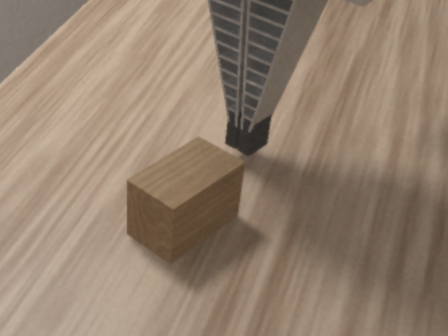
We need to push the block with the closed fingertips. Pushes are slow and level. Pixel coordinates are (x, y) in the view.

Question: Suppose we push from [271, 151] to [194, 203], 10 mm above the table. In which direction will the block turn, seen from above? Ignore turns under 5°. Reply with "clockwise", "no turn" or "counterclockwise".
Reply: no turn
